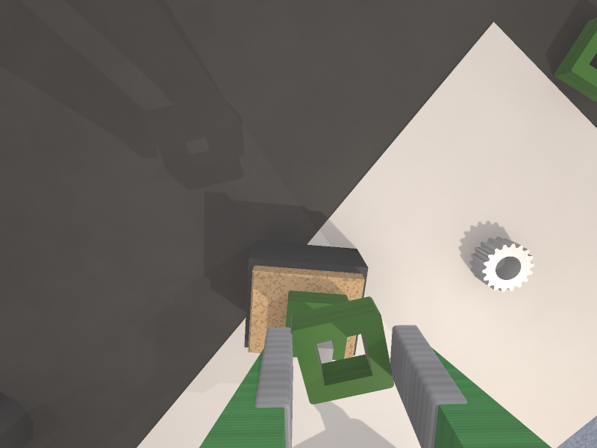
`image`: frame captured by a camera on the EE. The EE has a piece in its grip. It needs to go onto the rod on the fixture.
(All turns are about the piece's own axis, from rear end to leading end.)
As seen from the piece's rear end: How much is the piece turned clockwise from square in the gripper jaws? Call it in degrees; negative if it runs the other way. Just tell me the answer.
-12
